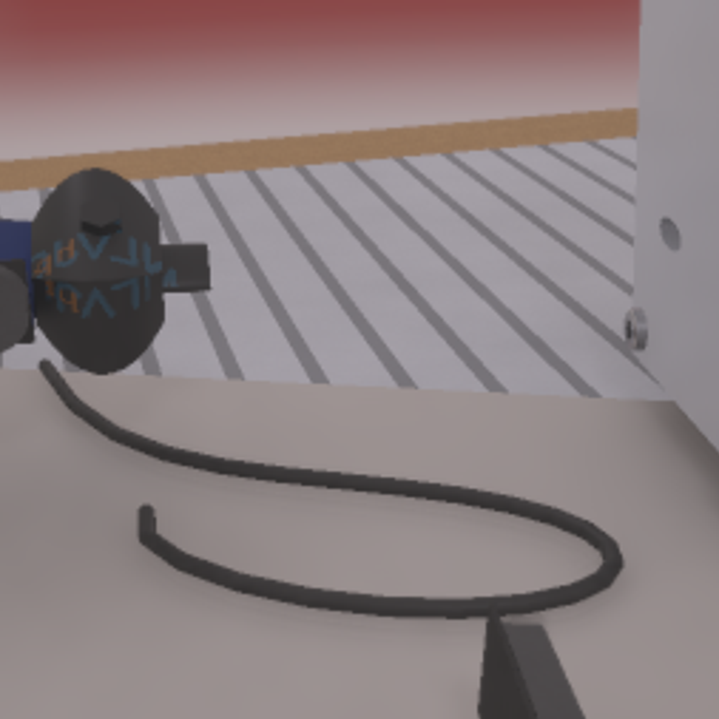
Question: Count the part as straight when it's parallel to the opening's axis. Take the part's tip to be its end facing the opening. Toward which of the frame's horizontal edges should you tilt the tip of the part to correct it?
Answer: Toward the top edge

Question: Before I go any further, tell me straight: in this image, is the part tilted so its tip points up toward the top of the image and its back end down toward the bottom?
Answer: No
